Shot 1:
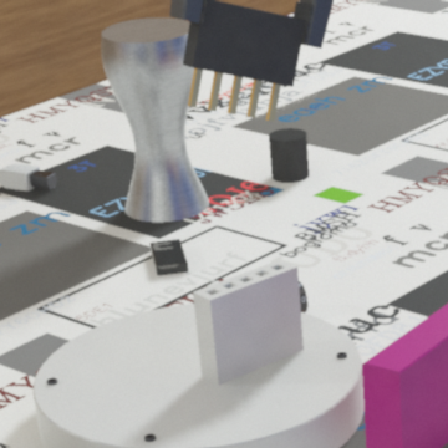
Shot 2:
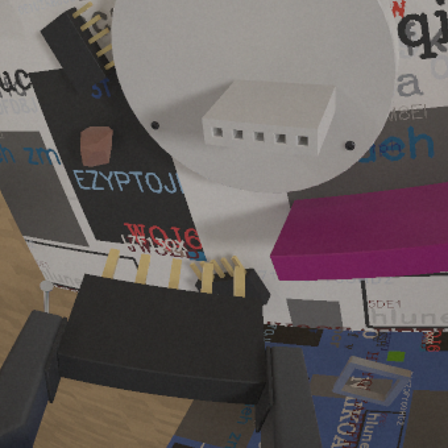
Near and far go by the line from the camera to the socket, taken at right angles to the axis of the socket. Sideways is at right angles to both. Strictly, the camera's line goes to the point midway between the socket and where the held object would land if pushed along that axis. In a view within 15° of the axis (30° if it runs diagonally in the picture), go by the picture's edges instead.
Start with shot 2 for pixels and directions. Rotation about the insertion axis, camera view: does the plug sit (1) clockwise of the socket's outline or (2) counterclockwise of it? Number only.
1
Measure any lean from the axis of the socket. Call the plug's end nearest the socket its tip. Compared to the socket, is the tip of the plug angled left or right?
Left.
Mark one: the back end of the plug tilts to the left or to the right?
right
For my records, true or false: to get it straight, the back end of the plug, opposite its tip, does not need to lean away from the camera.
False
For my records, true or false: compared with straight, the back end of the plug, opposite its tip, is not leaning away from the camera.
True
